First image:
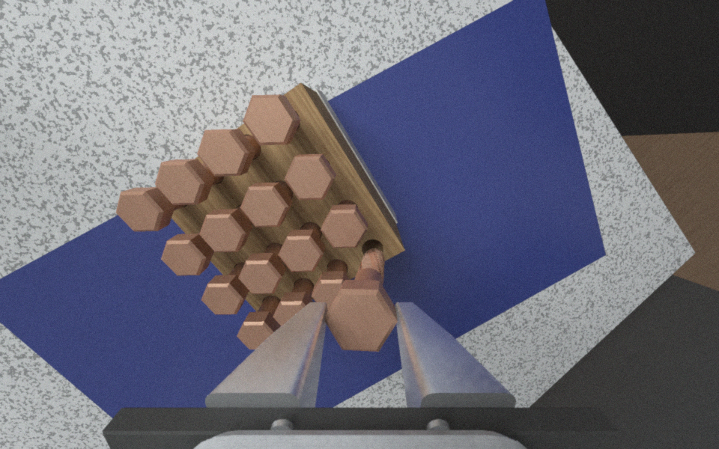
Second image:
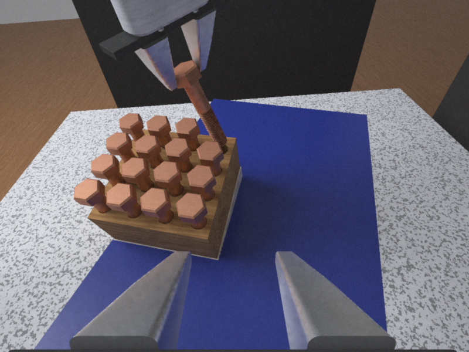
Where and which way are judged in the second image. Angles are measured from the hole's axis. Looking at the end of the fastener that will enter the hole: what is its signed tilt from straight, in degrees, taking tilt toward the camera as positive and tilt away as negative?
7.8°

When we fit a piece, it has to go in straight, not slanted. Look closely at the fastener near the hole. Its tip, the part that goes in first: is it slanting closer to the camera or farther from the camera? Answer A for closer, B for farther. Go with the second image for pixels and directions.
A

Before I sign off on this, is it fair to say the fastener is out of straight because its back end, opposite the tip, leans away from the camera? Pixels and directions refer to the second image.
Yes

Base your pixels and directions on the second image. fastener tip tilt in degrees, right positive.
12.7

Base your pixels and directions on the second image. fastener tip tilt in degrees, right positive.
12.7

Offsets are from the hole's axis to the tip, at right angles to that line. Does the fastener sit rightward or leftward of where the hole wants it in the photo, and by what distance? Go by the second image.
Rightward, 1.4 mm

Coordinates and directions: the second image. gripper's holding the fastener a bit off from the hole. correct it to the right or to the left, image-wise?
to the left

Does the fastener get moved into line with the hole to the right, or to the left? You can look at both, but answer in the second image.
left
